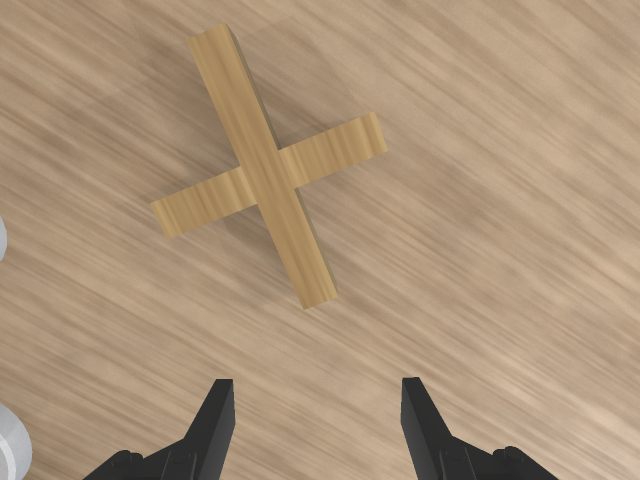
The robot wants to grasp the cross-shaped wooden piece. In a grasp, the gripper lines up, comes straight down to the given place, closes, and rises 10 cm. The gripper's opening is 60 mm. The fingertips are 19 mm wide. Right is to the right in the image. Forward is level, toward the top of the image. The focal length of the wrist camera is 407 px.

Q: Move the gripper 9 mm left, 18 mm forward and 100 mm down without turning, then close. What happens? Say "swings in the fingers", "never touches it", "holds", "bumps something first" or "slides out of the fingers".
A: never touches it

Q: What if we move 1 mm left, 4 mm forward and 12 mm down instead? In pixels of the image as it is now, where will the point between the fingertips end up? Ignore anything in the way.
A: (314, 374)

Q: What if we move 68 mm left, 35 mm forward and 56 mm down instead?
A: (174, 263)

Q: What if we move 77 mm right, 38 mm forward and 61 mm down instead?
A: (475, 254)
